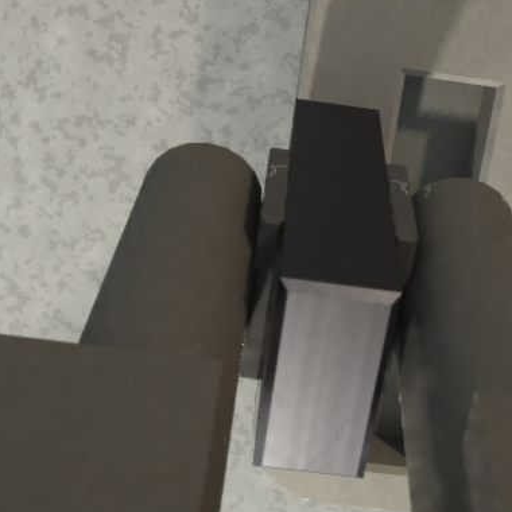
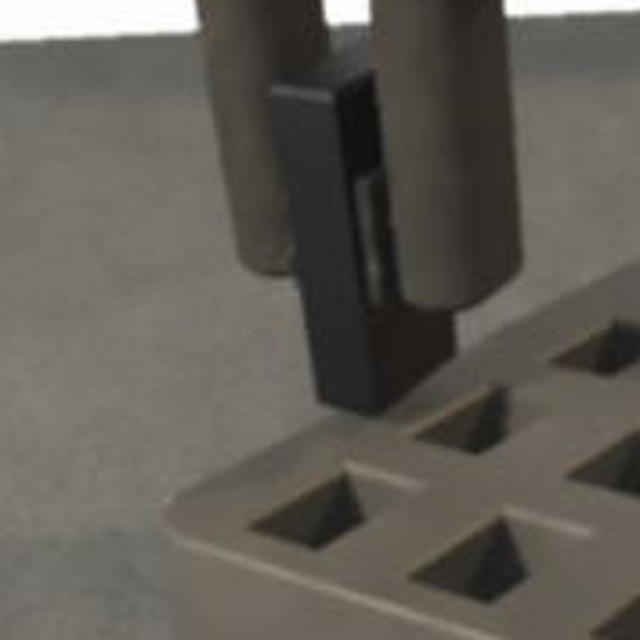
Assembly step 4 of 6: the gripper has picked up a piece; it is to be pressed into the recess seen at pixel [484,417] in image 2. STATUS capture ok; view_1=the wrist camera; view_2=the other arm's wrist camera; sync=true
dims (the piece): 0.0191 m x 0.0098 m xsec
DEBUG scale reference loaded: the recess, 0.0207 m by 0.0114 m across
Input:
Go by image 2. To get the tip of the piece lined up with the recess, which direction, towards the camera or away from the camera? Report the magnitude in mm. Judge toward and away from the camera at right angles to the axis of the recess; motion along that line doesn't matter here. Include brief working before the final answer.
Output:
Image 2: leading end at (389, 382), recess at (484, 417)
Image 1: leading end at (325, 175), recess at (437, 164)
Let g be the gap along the axis, d the offset away from image 2's camera, and s the offset to the right in image 2
s ≈ -12.6 mm
In image 2 it looks 4.6 mm out along the axis: 0.93 g + 0.37 d + 0.01 s = 4.6
In image 1 it looks -4.7 mm out along the axis: 0.29 g - 0.96 d = -4.7
Solving: g = 2.8 mm, d = 5.7 mm
=> 5.7 mm towards
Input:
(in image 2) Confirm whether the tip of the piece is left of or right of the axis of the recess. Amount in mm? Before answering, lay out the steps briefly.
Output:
Leading end at (389, 382), recess at (484, 417)
Gap along the axis ≈ 2.8 mm
Pushed straight in, it lands at (389, 402)
Its miss has a component of 94.4 px left
Scale that way ≈ 7.48 px/mm
Offset = 94.4 / 7.48 = 12.6 mm
=> 12.6 mm left
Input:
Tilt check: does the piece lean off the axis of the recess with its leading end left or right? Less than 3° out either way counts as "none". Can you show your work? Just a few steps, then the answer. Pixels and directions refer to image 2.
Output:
Leading end at (389, 382)
30 mm back along its center line: (361, 165)
If it were straight, that would be at (384, 154)
The difference has a component of 21.7 px left
At about 8.03 px/mm, that's 21.7 / 8.03 = 2.7 mm
Its rear end leans asin(2.7 / 30) = 5° that way, so its leading end points right
=> Right
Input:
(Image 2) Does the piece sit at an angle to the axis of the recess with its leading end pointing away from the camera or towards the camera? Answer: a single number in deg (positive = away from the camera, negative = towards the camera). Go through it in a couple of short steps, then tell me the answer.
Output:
If it were straight, the piece would be seen about 69° from end-on
It's seen about 62° from end-on
Its rear end leans 69 - 62 = 7° towards the camera, so its leading end points away from the camera
=> 7
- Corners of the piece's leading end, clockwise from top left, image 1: (301, 103), (371, 112), (348, 243), (282, 235)
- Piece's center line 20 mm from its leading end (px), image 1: (325, 256)
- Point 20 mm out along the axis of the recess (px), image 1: (461, 213)
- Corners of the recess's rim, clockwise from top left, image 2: (403, 433), (491, 385), (562, 401), (476, 452)
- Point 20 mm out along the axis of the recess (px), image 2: (485, 267)
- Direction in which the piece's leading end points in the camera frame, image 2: [0.12, 0.77, 0.63]
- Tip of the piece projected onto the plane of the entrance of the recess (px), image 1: (325, 169)
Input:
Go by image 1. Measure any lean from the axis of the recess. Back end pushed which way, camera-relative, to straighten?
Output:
Toward the camera.
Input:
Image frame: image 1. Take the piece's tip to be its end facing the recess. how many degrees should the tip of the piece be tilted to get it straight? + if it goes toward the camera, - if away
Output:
-8°
